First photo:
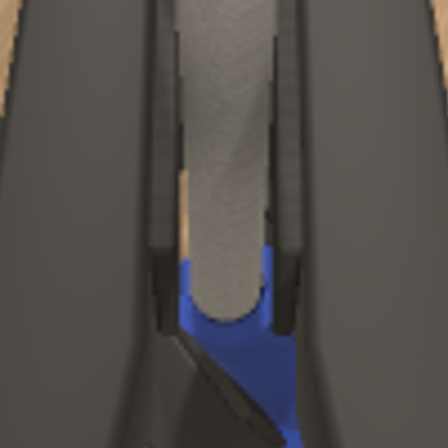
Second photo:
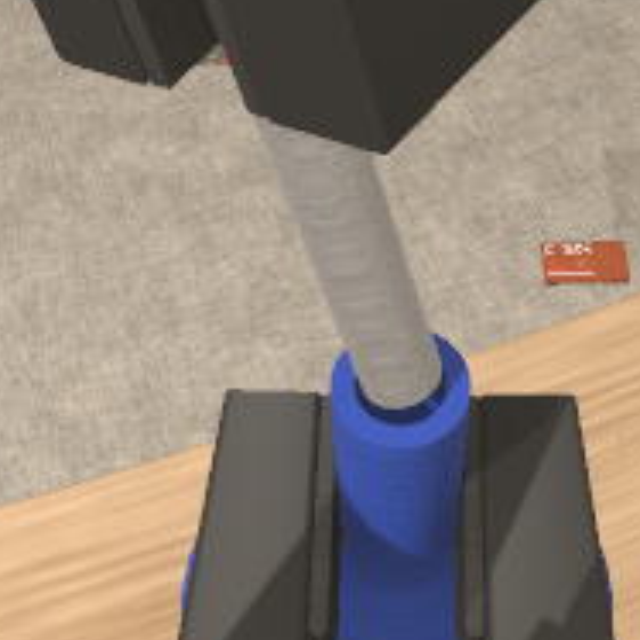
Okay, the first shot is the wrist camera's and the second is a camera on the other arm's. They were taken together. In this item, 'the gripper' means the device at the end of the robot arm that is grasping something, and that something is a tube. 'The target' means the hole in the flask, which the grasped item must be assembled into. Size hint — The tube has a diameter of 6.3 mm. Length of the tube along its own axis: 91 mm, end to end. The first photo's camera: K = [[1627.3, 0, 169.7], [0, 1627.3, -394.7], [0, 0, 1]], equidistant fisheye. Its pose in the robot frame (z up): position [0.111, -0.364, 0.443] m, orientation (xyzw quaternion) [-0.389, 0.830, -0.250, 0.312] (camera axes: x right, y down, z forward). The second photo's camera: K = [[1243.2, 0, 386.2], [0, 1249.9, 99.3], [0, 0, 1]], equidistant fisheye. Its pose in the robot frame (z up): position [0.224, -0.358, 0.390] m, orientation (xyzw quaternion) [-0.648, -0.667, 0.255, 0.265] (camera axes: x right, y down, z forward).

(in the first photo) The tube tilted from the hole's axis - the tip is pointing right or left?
Left
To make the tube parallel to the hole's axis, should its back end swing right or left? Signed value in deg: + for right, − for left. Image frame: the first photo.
-16
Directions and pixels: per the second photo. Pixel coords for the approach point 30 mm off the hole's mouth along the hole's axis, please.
(404,122)
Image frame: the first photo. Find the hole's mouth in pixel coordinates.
(227,289)
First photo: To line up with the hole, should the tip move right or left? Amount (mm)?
Left, 0.1 mm
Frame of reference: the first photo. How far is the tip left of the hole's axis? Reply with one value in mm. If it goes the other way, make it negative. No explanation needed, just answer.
-0.1
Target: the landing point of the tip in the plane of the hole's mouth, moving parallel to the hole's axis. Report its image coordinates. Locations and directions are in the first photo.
(228,291)
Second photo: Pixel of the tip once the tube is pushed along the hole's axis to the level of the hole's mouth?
(401,382)
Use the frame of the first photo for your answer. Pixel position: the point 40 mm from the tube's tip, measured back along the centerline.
(226,84)
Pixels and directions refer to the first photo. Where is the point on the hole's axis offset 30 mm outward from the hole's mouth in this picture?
(116,155)
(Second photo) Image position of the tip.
(401,375)
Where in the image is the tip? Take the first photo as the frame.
(225,288)
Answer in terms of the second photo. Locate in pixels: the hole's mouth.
(400,385)
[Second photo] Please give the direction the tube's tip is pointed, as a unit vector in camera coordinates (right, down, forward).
[0.24, 0.77, 0.60]
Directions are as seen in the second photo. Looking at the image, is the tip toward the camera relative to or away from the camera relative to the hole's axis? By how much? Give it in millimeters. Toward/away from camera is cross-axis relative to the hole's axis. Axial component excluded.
Away, 0.3 mm
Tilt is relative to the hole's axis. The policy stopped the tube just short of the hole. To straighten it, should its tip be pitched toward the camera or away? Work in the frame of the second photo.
Its tip should be pitched away from the camera.
